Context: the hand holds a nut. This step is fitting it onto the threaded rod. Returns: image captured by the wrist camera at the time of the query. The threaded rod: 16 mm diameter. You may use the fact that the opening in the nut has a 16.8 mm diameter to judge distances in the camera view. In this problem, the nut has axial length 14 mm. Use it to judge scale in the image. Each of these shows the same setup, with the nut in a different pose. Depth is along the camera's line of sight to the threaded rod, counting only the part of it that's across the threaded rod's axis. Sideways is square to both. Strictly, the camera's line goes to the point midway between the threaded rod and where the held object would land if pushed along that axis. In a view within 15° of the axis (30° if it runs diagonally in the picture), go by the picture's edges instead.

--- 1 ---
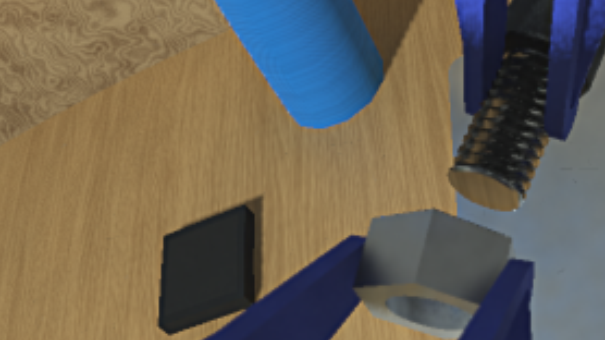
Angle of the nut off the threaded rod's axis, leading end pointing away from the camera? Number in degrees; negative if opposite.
4
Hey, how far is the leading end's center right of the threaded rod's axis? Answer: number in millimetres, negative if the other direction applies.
-2
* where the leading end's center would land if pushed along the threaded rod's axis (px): [473, 183]

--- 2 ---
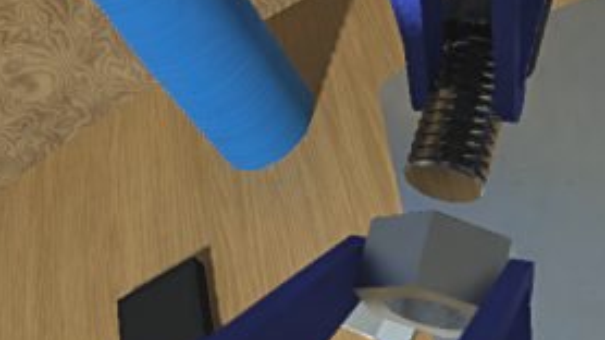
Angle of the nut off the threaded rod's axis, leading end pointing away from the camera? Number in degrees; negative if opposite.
-1
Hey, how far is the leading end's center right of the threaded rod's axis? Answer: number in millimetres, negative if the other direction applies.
3
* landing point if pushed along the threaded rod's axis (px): [460, 192]

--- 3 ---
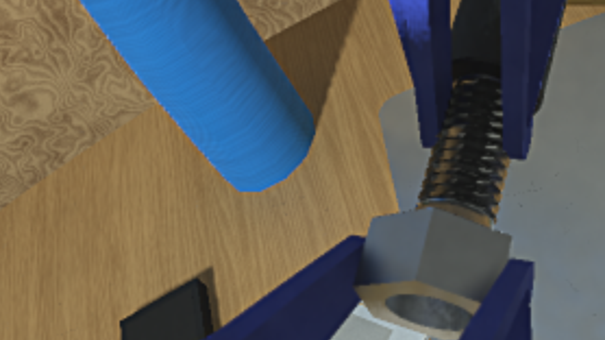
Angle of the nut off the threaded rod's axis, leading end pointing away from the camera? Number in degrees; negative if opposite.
1
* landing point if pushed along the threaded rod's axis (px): [454, 214]

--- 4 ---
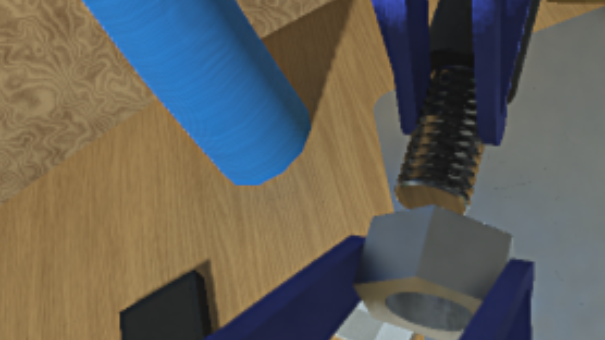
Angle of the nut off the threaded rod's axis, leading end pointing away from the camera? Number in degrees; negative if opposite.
3
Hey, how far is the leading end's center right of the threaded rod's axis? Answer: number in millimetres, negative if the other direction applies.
5
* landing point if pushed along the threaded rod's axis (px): [462, 184]

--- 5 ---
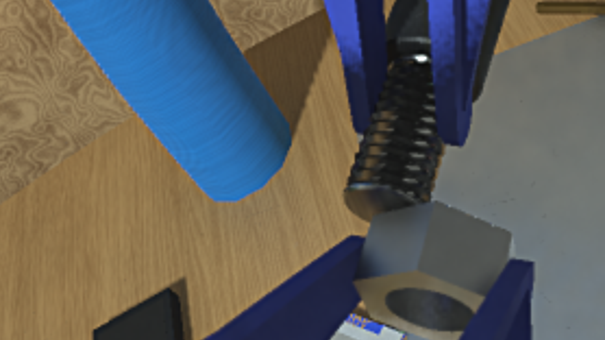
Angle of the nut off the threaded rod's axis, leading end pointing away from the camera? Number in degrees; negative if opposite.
4
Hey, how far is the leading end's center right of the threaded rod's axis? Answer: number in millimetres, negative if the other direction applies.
13
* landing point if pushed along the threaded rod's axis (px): [448, 238]

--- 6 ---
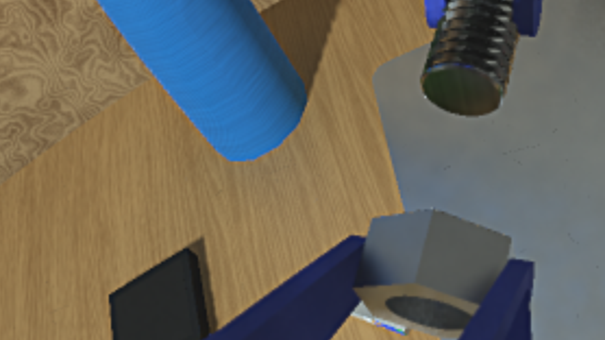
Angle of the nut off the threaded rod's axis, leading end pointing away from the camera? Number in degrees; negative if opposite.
-1
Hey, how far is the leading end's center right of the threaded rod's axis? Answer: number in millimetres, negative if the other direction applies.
4
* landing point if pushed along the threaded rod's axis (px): [471, 137]
